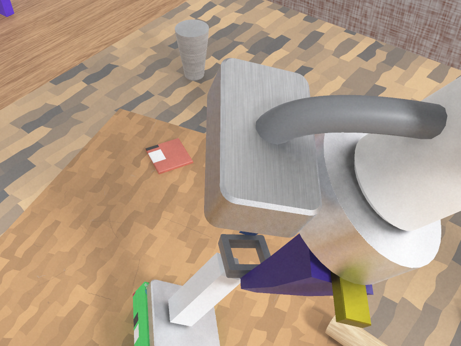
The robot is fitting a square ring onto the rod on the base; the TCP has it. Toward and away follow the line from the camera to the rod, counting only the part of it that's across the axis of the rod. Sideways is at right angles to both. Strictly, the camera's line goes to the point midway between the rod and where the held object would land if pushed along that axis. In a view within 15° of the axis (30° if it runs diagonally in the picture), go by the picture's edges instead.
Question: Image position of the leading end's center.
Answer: [244, 260]

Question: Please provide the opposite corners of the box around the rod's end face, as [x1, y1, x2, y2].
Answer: [221, 254, 241, 275]

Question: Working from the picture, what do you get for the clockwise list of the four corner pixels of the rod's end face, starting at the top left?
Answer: [221, 254], [237, 258], [241, 275], [224, 271]

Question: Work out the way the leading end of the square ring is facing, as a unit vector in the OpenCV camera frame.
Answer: [-0.24, 0.78, 0.58]

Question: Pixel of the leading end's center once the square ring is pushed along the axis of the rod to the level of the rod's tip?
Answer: [235, 268]

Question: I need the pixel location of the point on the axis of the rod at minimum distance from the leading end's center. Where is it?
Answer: [240, 256]

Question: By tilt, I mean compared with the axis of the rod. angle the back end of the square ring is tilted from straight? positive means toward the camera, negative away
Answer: +10°

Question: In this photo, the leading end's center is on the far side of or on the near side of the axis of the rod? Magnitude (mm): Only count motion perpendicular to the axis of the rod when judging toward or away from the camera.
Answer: 0.7 mm to the far side

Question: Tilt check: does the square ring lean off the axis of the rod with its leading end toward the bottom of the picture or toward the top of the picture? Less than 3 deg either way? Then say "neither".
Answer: down

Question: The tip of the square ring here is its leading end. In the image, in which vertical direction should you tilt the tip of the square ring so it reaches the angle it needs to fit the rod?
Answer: Up

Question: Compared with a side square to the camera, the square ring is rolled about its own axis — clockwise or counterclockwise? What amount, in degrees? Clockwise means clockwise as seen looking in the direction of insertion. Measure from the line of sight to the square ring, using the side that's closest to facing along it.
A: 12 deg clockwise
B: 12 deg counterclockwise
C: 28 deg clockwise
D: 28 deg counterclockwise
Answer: D
